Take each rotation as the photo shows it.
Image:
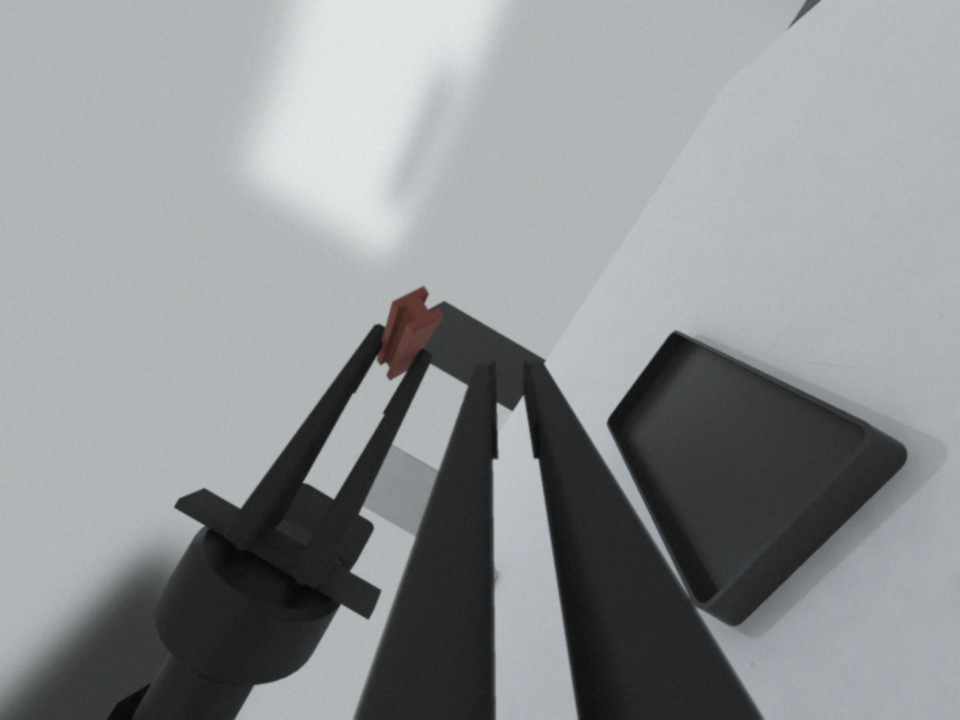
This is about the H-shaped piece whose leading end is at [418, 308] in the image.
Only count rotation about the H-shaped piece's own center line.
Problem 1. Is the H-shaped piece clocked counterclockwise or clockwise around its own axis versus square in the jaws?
Clockwise

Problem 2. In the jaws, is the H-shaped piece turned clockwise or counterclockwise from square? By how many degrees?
Clockwise, 26°
